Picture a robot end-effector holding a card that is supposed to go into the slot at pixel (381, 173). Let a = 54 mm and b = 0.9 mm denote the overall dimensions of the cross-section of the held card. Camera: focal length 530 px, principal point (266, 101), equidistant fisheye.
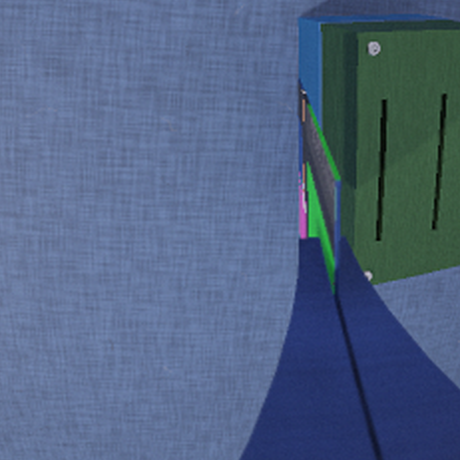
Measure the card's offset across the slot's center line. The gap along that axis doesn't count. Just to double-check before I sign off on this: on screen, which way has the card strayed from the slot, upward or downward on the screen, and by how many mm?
Upward, 10.2 mm
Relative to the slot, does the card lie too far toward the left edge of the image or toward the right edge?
It lies too far toward the left edge.
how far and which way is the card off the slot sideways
32.9 mm left
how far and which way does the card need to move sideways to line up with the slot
32.9 mm right
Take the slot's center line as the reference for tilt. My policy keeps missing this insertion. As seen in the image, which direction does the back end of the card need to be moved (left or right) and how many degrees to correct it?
Right, 12 degrees
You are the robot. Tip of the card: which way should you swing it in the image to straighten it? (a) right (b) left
b
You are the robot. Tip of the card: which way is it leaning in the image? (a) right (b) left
a
